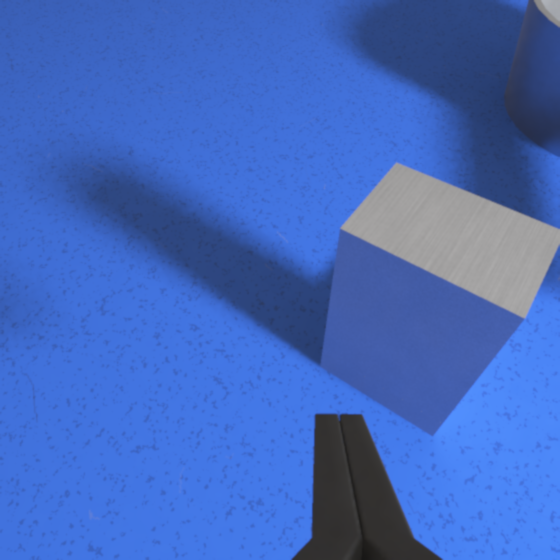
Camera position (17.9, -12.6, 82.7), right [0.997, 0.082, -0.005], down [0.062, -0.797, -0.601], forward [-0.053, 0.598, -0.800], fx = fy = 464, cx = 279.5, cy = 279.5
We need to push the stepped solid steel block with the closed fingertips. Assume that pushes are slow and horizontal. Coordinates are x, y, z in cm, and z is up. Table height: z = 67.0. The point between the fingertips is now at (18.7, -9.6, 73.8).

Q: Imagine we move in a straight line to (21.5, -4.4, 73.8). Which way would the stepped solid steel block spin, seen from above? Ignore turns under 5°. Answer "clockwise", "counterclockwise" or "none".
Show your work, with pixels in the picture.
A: The push goes from (337, 439) to (449, 241).
In the picture, it goes mostly up.
The center of mass is at (421, 308). Projected to the push's height, it's at (455, 229).
The push's line passes through the center of mass.
Pushing up, through the center of mass, slides it with almost no turn.
Answer: none
